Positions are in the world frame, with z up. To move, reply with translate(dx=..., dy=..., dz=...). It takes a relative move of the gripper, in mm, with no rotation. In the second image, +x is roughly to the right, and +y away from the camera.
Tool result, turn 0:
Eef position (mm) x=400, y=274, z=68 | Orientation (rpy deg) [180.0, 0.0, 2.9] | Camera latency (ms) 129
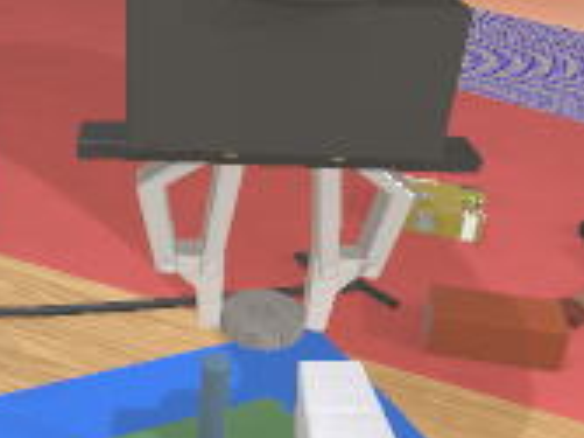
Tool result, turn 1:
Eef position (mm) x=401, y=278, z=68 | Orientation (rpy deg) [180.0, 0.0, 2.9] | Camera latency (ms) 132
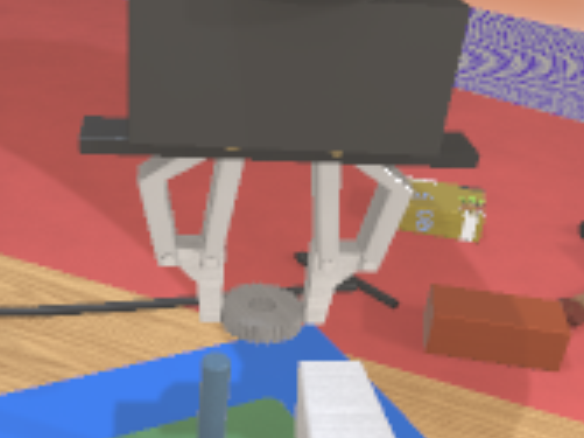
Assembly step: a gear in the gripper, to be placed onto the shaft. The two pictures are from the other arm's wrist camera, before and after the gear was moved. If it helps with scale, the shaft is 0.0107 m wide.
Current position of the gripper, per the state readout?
x=401, y=278, z=68
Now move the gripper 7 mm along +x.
translate(dx=7, dy=0, dz=0)
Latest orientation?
[180.0, 0.0, 2.9]
